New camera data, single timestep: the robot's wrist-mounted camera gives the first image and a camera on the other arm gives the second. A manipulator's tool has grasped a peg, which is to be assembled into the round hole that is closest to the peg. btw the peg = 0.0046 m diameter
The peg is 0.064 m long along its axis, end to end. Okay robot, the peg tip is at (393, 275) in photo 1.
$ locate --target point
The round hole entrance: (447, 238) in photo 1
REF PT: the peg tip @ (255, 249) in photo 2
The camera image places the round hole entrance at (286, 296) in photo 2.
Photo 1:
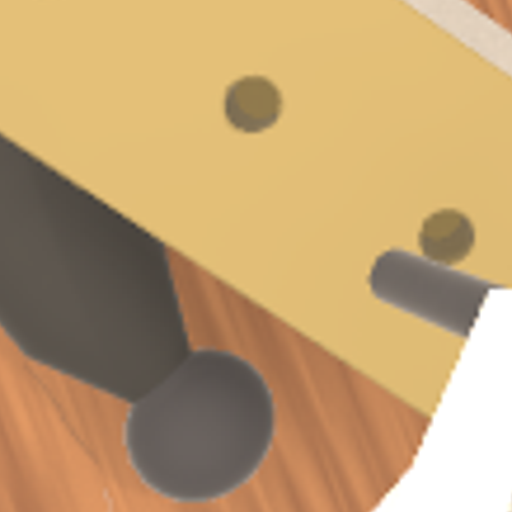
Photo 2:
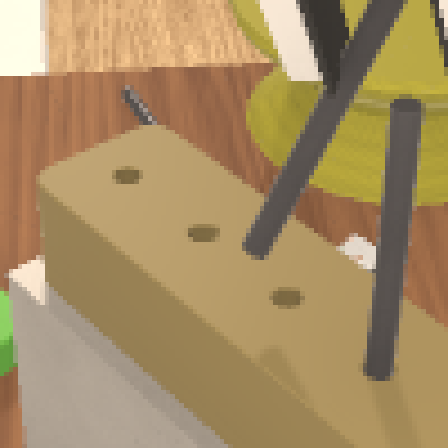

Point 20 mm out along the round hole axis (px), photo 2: (292, 198)
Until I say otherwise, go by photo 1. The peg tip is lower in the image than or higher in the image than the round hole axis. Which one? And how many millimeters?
Lower, 1.4 mm
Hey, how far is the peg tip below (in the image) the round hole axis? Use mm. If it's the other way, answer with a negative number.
1.4
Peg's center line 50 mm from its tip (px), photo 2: (385, 6)
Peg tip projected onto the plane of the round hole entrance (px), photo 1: (390, 256)
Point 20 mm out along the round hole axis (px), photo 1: (463, 278)
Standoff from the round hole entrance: 9.8 mm
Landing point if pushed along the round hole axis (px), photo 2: (253, 296)
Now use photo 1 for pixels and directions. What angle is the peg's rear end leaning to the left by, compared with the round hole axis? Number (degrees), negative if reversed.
-20
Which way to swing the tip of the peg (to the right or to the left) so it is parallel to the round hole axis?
Right
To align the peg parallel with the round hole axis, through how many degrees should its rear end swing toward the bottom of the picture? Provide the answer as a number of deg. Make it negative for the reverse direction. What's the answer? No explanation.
0
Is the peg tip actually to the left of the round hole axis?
Yes
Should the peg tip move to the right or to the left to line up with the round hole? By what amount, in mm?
Right, 5.2 mm
